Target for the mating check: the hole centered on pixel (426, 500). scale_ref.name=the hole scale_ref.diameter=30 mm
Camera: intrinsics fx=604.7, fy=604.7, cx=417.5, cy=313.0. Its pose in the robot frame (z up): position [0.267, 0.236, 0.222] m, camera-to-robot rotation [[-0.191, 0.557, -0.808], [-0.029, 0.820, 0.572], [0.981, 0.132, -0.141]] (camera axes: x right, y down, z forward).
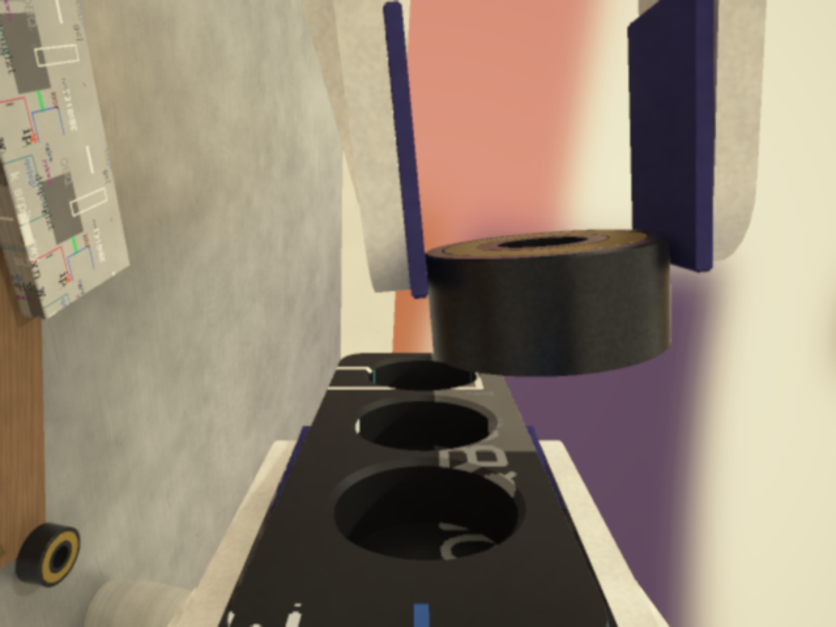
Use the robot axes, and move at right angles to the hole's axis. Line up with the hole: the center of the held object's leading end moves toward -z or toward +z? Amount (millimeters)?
-z, 17.6 mm
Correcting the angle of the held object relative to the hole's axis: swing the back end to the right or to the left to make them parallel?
right
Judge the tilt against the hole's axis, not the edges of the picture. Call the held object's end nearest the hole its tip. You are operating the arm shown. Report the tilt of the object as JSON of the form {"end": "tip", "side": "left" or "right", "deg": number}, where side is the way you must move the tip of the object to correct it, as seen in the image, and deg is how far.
{"end": "tip", "side": "left", "deg": 5}
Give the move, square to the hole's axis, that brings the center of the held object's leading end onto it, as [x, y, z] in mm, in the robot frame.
[-10.0, 6.0, -17.6]
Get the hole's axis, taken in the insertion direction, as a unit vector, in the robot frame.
[0.38, 0.92, 0.10]
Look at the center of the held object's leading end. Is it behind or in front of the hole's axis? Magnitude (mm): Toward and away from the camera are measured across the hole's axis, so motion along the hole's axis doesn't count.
in front, 12.5 mm
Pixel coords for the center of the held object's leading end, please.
(547, 341)
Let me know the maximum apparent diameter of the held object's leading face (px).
237 px
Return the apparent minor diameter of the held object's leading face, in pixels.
61 px
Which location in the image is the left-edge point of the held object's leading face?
(433, 348)
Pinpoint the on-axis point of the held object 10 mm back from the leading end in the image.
(543, 264)
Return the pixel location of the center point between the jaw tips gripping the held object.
(543, 273)
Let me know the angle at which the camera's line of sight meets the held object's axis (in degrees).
75°
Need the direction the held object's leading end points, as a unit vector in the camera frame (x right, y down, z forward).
[0.09, 0.98, 0.20]
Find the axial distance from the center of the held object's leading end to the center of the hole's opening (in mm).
30.7 mm
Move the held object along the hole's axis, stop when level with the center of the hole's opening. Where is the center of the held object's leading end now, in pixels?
(537, 552)
